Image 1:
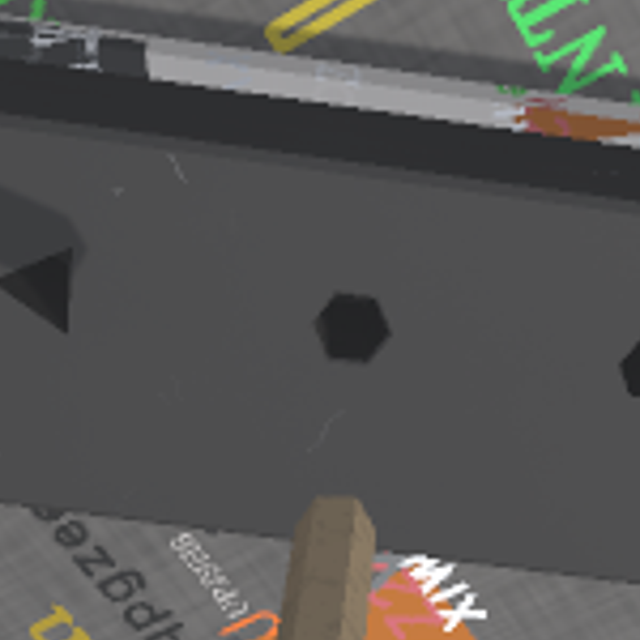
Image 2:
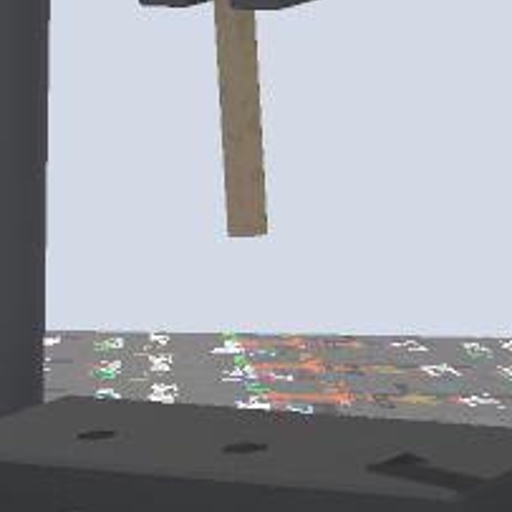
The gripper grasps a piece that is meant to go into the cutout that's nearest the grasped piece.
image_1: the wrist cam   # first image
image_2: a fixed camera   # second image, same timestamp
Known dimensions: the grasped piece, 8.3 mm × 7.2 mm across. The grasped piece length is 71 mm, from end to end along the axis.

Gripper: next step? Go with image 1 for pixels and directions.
Tilt the piece's back end 2.5° right, pivoting on its tip. Roll it 5.9° clockwise, as seen from its back end. Move the piece 0.8 mm right and 5.8 mm toward the camera. Then guide it straight in.
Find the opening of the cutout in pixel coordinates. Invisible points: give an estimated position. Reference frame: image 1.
(350,329)
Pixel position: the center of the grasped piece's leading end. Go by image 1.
(335,529)
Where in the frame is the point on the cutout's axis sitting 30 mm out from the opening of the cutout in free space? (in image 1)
(347,439)
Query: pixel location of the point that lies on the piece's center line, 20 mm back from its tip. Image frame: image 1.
(322,623)
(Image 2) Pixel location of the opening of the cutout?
(246,447)
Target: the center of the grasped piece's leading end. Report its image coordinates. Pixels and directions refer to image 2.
(247,233)
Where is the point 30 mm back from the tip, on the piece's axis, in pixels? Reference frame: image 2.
(238,70)
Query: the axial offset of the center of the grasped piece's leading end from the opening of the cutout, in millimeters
38.9 mm
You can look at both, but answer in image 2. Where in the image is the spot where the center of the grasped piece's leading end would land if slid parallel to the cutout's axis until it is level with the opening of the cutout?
(266,440)
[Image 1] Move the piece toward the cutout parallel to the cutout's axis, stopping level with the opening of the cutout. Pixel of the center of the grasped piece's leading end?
(341,376)
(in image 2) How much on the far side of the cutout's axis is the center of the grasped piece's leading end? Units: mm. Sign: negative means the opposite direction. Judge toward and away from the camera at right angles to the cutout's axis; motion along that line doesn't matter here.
4.5
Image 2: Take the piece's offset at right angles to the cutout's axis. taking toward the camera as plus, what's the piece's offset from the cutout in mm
-4.5 mm
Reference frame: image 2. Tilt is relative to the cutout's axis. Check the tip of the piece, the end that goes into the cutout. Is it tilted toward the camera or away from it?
Away from it
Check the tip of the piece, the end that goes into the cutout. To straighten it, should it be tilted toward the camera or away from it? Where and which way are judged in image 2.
Toward the camera
